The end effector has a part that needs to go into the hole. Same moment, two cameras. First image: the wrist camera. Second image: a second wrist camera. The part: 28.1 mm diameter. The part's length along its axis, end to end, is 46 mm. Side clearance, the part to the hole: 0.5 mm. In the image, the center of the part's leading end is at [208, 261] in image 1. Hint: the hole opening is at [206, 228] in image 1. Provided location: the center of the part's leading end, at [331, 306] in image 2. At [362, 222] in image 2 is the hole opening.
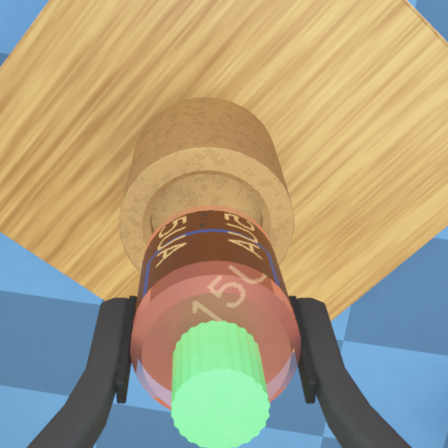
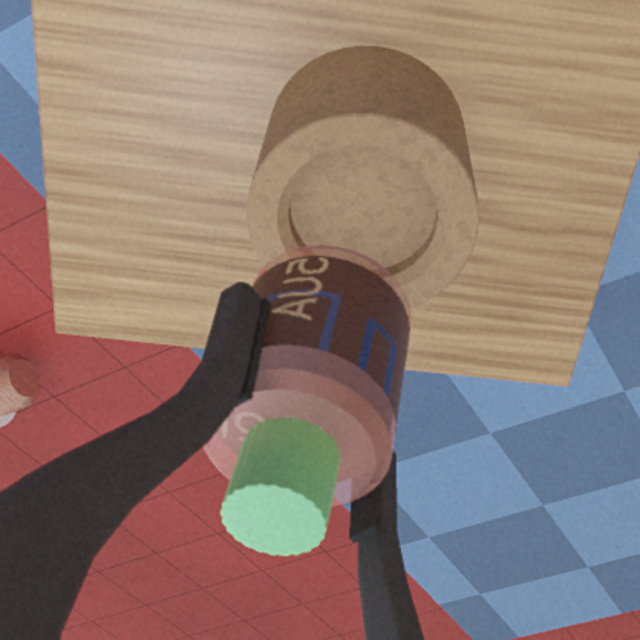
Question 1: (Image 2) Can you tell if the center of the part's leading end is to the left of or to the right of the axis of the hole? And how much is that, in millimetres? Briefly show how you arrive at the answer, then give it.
Leading end at [331, 306], hole at [362, 222]
Gap along the axis ≈ 23.6 mm
Pushed straight in, it lands at [338, 237]
Its miss has a component of 23.9 px left
Scale that way ≈ 5.16 px/mm
Offset = 23.9 / 5.16 = 4.6 mm
So: 4.6 mm left

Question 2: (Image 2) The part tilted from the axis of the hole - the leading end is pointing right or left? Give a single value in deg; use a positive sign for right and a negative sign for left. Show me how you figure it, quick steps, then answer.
Leading end at [331, 306]
30 mm back along its center line: [297, 432]
If it were straight, that would be at [320, 425]
The difference has a component of 22.8 px left
At about 6.95 px/mm, that's 22.8 / 6.95 = 3.3 mm
Its rear end leans asin(3.3 / 30) = 6° that way, so its leading end points right
So: 6

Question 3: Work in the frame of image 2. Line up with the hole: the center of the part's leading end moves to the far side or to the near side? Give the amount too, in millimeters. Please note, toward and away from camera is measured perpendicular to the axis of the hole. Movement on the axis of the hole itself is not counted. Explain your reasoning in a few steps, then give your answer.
Image 2: leading end at [331, 306], hole at [362, 222]
Image 1: leading end at [208, 261], hole at [206, 228]
Let g be the gap along the axis, d the offset away from image 2's camera, and s the offset to the right in image 2
s ≈ -4.6 mm
In image 2 it looks 14.6 mm out along the axis: 0.49 g + 0.87 d + 0.02 s = 14.6
In image 1 it looks 7.2 mm out along the axis: 0.51 g - 0.55 d + 0.66 s = 7.2
Solving: g = 23.8 mm, d = 3.5 mm
So: 3.5 mm to the near side

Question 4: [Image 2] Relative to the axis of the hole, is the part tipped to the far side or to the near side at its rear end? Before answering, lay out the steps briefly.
Leading end at [331, 306]
30 mm back along its center line: [297, 432]
If it were straight, that would be at [320, 425]
The difference has a component of 10.1 px to the far side
At about 5.2 px/mm, that's 10.1 / 5.2 = 1.9 mm
Its rear end leans asin(1.9 / 30) = 4° that way, so its leading end points to the near side
So: far side
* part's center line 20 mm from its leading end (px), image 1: [212, 311]
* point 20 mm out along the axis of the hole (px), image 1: [208, 274]
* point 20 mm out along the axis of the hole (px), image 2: [360, 279]
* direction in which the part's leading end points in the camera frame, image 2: [0.11, -0.56, 0.82]
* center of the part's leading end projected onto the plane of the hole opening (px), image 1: [206, 208]
